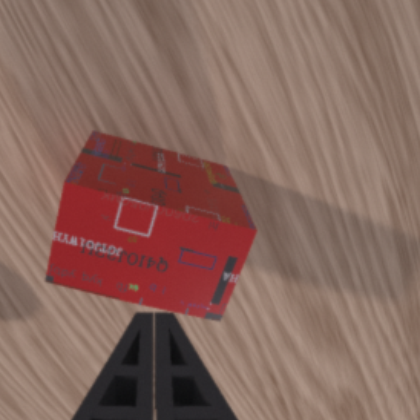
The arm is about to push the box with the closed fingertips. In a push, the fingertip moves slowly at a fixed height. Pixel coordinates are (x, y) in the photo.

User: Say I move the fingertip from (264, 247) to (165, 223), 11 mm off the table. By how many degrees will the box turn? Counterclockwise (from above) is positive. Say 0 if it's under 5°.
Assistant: -13
